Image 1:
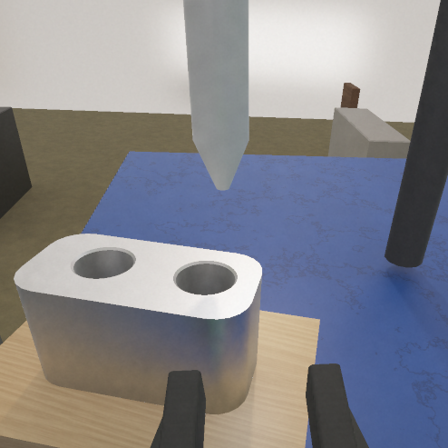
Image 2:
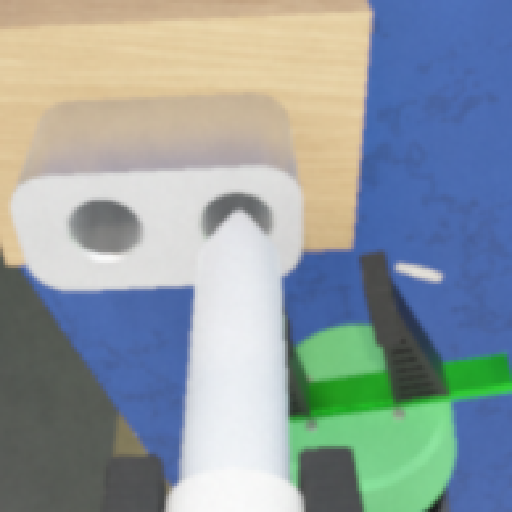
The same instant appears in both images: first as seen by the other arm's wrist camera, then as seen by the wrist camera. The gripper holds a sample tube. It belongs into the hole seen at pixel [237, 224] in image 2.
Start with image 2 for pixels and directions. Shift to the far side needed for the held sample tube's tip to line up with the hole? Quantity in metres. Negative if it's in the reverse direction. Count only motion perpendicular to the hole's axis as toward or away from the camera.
0.0189
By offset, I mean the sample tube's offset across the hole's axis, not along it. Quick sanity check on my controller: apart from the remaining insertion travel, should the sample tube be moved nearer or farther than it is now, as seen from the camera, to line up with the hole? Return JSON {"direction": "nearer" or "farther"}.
{"direction": "farther"}
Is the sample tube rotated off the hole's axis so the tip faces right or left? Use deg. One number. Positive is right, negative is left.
2.2
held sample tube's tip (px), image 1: (222, 187)
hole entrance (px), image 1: (205, 276)
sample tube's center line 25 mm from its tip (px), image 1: (219, 108)
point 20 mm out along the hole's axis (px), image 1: (204, 221)
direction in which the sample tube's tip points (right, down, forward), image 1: [-0.02, 0.85, 0.53]
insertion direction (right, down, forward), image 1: [-0.05, 0.84, 0.55]
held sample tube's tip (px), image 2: (239, 219)
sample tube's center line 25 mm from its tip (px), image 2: (238, 291)
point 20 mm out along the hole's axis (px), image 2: (239, 271)
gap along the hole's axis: 0.0237 m
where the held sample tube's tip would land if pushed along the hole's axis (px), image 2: (237, 164)
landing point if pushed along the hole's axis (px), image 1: (222, 250)
